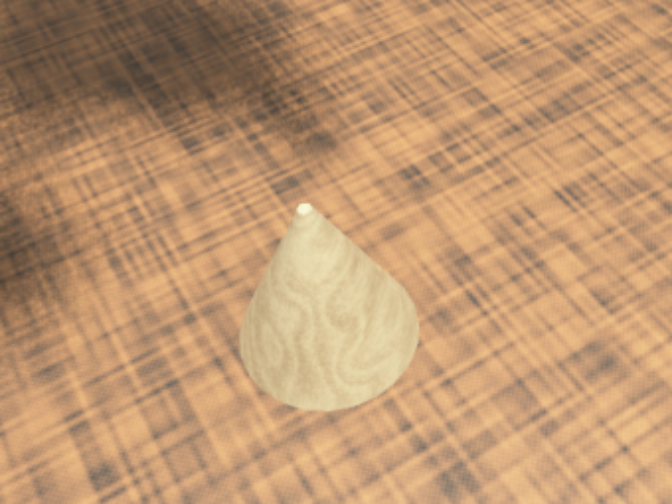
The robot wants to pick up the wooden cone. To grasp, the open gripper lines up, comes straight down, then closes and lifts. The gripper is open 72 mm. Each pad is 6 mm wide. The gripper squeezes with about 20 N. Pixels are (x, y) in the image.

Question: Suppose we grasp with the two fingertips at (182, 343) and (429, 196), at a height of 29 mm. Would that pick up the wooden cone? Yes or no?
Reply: Yes
